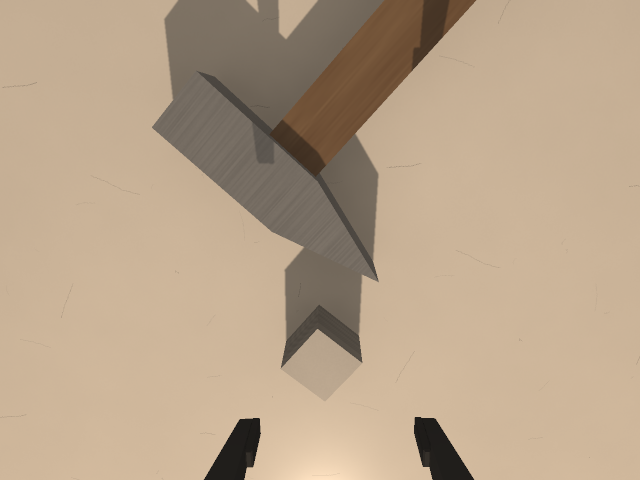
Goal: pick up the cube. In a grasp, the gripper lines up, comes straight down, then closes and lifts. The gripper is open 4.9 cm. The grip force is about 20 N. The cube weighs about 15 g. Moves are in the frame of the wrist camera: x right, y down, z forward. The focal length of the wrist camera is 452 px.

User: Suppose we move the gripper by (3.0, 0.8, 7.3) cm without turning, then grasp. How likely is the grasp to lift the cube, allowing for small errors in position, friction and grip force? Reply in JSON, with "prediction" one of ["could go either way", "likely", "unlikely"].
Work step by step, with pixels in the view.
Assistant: Open fingertips: (342, 380) and (445, 380)
Their height above the table: 1.1 cm
Way in: a finger hits the cube at (330, 394).
Answer: {"prediction": "unlikely"}

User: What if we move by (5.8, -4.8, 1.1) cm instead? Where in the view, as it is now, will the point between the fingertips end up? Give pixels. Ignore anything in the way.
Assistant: (504, 272)

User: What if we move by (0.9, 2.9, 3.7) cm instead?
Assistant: (356, 459)

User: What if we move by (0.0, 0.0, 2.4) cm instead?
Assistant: (334, 398)

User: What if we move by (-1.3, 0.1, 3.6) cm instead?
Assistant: (300, 390)
